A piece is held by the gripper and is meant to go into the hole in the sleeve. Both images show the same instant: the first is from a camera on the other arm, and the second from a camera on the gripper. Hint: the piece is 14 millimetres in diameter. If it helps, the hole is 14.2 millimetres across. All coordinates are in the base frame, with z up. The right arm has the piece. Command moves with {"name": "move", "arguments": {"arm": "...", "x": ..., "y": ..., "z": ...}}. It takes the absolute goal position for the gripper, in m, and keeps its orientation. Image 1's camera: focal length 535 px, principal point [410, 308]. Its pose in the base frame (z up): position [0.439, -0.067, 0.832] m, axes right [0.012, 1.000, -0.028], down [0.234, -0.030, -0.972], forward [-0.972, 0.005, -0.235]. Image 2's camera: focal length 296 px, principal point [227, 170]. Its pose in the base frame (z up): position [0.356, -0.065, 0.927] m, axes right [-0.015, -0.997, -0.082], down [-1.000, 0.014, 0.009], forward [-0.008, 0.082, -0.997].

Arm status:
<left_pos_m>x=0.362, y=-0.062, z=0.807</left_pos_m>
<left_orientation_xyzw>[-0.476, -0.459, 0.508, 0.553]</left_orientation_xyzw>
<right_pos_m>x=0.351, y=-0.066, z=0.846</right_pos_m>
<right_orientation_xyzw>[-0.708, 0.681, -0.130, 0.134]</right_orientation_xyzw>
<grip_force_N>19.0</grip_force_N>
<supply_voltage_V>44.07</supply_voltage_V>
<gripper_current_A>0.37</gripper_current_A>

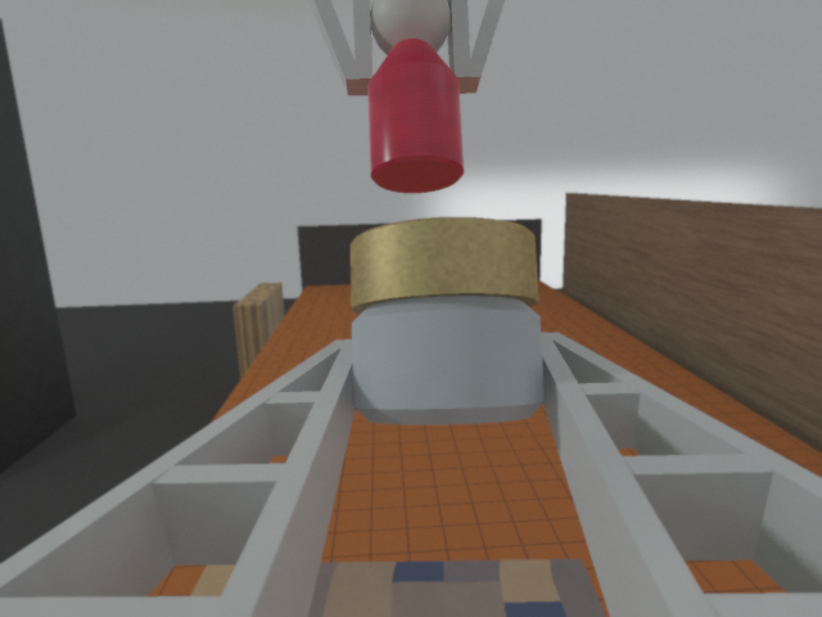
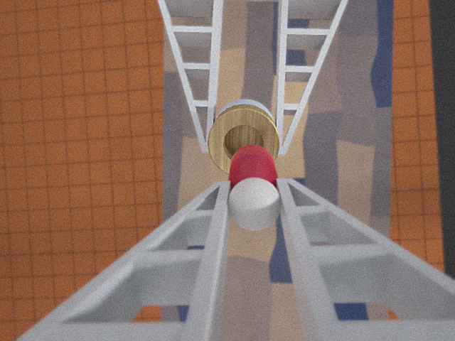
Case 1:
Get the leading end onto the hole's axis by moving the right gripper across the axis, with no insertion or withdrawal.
{"name": "move", "arguments": {"arm": "right", "x": 0.354, "y": -0.063, "z": 0.847}}
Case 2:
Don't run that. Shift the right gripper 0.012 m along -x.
{"name": "move", "arguments": {"arm": "right", "x": 0.339, "y": -0.066, "z": 0.846}}
